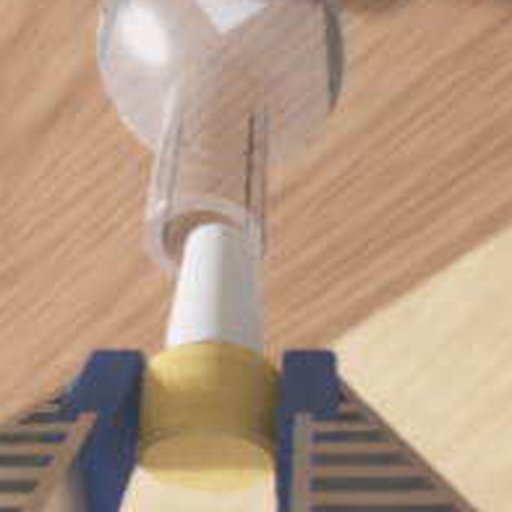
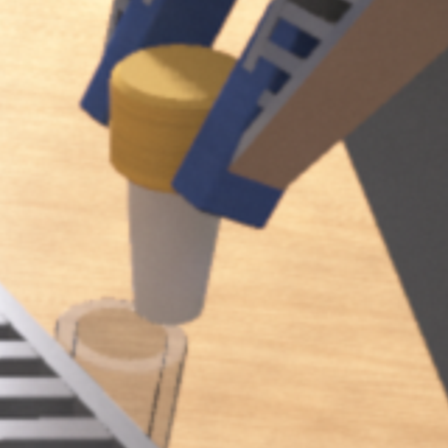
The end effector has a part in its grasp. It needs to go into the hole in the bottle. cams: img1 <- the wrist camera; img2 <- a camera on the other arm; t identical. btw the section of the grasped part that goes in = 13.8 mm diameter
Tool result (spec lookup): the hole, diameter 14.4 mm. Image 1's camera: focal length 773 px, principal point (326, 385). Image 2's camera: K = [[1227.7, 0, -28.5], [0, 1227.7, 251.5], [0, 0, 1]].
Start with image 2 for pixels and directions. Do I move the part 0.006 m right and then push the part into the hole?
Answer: No. That move goes the wrong way. Tilt the part's rear end 5 degrees right and 4 degrees away from the camera, pivoting on its tip. Shift the part 0.006 m left. Then slide it straight in.
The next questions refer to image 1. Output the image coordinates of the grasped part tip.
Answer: (221, 247)
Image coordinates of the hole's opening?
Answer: (204, 243)
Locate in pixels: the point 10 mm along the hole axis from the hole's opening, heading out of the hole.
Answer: (200, 285)
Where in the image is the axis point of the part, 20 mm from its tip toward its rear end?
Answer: (215, 351)
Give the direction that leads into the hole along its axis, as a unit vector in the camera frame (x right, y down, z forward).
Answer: [-0.03, -0.78, 0.62]
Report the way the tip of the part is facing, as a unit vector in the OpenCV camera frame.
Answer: [-0.03, -0.85, 0.53]
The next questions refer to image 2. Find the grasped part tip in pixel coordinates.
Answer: (168, 305)
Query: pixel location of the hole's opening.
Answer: (121, 333)
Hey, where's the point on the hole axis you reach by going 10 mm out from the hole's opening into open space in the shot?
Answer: (130, 278)
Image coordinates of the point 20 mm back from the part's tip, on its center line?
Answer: (176, 189)
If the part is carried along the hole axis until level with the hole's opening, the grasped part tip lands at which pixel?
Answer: (161, 341)
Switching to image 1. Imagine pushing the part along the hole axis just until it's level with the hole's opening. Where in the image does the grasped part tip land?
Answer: (223, 220)
